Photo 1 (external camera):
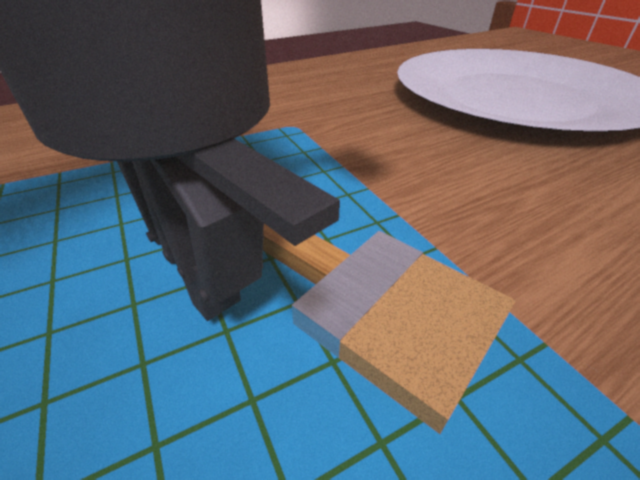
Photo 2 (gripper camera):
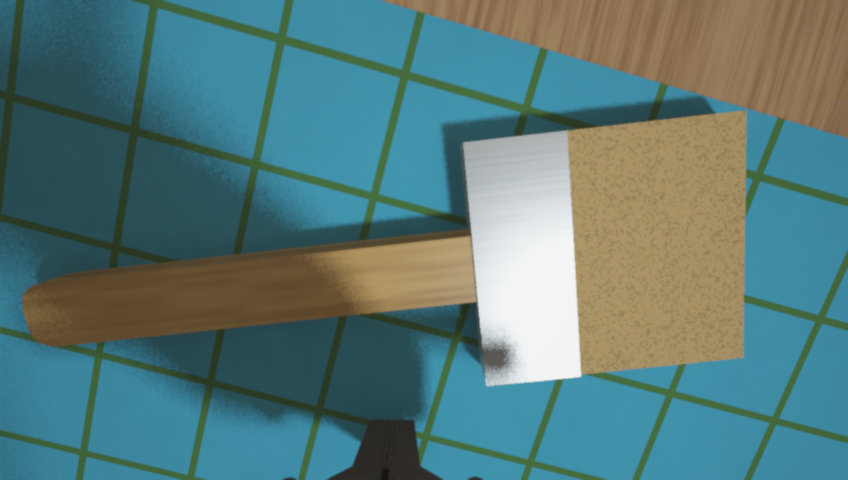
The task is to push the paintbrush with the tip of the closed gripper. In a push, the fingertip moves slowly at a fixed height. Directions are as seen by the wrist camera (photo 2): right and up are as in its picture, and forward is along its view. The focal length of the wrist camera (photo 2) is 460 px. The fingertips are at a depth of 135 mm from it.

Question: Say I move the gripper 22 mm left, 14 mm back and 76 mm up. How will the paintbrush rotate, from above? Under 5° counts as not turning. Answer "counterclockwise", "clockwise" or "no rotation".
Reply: clockwise

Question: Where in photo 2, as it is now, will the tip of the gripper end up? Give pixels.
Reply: [303, 182]

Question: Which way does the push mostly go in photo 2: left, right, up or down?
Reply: up
